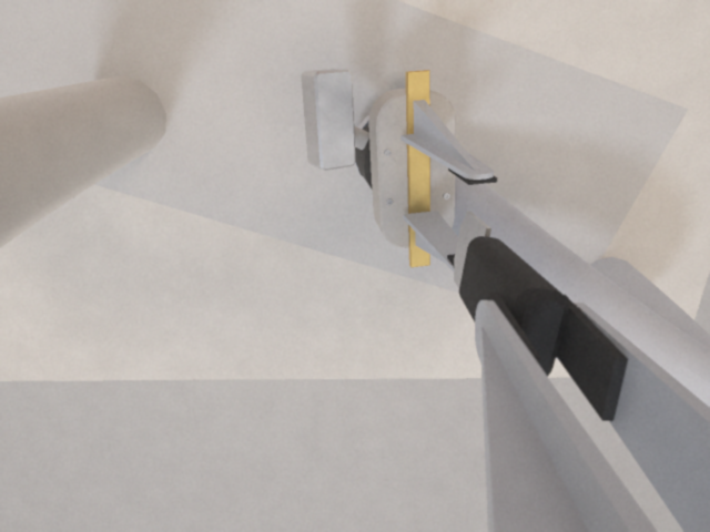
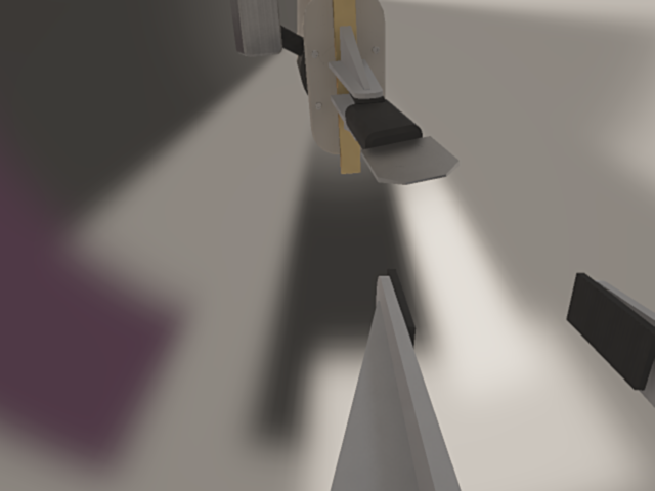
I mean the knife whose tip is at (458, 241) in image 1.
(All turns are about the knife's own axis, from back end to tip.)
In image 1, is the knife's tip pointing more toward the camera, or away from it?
Away
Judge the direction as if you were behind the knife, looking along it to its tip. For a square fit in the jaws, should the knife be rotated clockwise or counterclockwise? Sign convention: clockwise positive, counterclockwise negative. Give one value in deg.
-6.1
